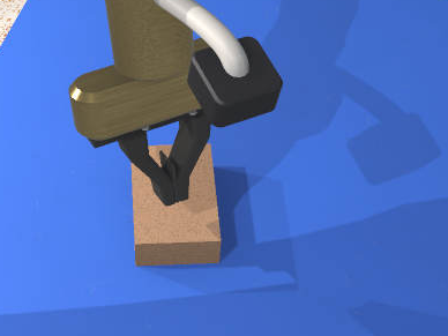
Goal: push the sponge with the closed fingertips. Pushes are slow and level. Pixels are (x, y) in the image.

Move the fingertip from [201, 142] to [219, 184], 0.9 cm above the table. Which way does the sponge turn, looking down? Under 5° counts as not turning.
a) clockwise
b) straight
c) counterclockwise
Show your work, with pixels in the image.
In the image, it goes mostly down.
The center of mass is at [174, 203].
The push's line passes right of the center of mass.
Pushing down, right of the center of mass, turns it clockwise.
Answer: a
